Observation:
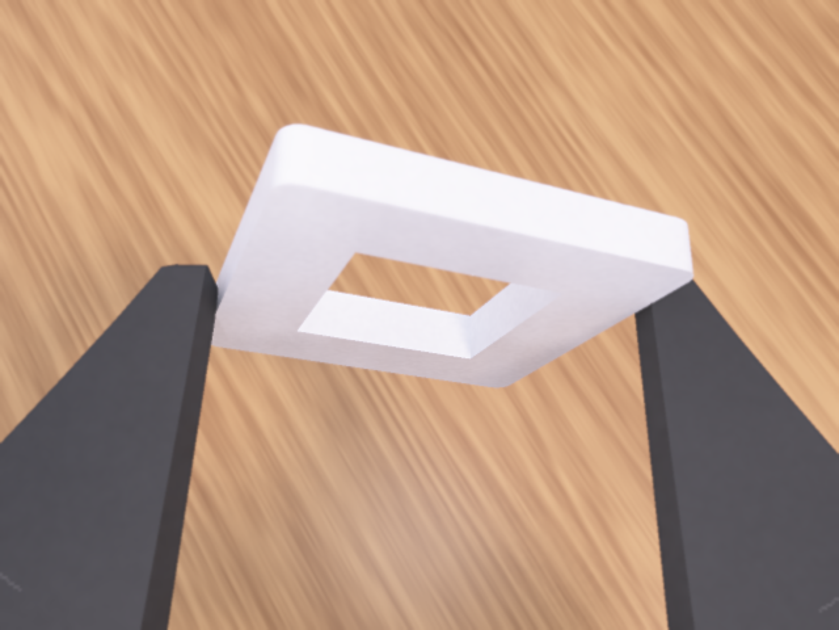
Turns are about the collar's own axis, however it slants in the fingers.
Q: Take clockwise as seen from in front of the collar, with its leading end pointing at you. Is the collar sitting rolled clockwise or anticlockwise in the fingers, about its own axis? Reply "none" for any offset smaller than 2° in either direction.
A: Anticlockwise
